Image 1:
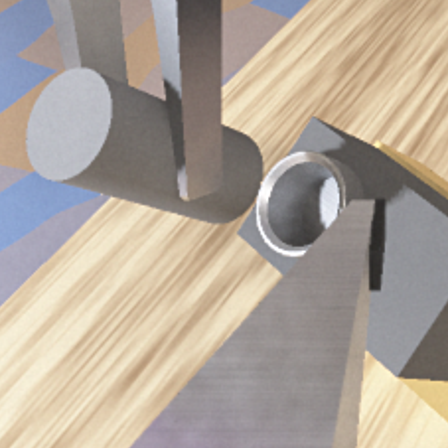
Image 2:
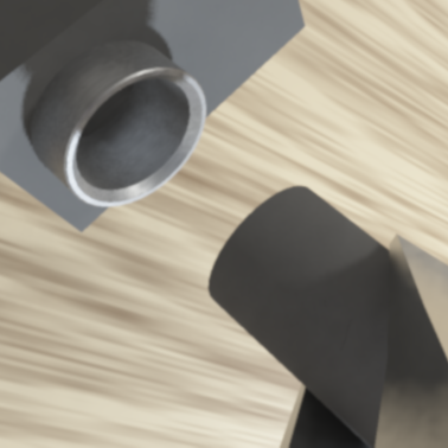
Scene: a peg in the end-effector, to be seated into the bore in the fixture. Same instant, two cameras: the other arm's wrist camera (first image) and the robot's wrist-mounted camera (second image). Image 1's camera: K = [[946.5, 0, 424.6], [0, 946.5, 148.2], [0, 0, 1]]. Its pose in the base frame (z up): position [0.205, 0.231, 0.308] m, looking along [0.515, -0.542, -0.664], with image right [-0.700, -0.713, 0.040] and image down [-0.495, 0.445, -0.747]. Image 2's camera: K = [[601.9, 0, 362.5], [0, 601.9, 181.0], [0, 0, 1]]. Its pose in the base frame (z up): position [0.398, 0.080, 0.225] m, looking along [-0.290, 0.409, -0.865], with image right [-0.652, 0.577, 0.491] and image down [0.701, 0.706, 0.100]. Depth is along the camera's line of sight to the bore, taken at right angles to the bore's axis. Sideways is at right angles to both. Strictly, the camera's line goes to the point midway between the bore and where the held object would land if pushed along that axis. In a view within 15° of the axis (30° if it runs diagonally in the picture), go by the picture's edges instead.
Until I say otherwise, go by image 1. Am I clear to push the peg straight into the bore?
Yes. It's lined up and straight, so guide it straight in.
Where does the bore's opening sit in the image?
(299, 202)
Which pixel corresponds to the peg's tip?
(224, 177)
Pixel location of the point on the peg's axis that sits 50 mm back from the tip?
(96, 133)
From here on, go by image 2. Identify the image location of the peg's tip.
(265, 245)
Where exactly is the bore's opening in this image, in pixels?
(142, 140)
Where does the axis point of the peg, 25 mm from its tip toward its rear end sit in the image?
(361, 326)
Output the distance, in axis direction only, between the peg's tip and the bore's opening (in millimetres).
39 mm
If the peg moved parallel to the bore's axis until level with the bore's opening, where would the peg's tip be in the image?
(142, 141)
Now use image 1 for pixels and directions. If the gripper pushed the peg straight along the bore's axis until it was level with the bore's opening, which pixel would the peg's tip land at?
(299, 202)
